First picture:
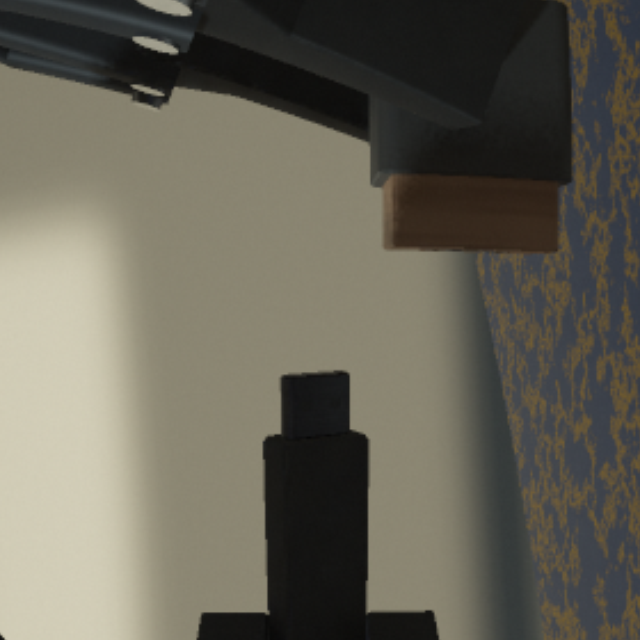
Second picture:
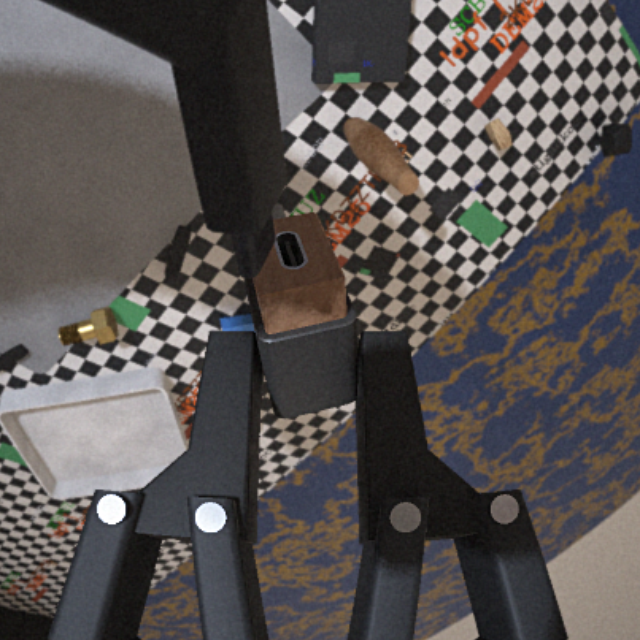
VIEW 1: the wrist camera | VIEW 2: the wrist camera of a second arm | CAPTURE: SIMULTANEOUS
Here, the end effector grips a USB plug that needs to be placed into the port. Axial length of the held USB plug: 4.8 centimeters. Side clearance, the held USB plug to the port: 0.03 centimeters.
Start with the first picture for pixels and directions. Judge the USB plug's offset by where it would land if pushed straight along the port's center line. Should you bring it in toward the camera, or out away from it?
Out away from it
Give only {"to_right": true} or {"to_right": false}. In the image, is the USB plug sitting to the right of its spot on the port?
{"to_right": false}
